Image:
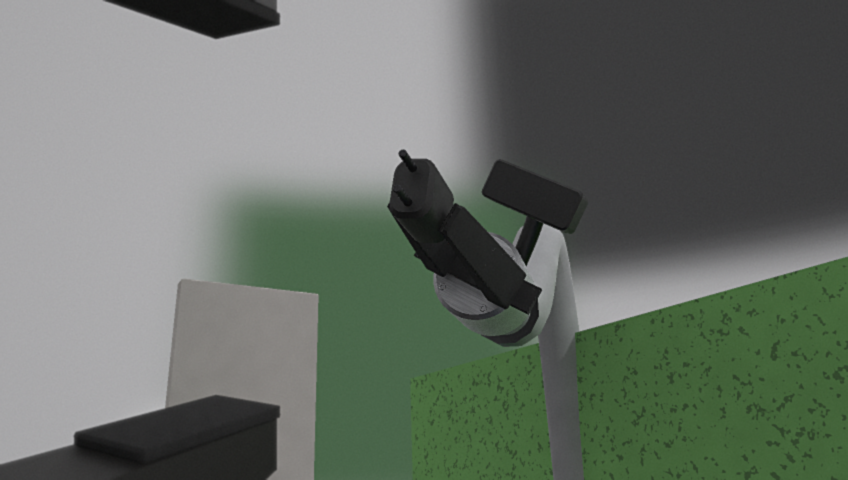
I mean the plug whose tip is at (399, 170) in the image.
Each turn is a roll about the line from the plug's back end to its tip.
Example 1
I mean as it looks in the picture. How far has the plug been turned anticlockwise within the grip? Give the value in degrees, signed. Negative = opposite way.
24.8

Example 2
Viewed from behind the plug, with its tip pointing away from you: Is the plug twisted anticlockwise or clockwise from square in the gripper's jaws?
clockwise

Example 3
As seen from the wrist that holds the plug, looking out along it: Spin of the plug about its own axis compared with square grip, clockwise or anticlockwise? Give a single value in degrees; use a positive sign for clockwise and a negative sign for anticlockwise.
24.8
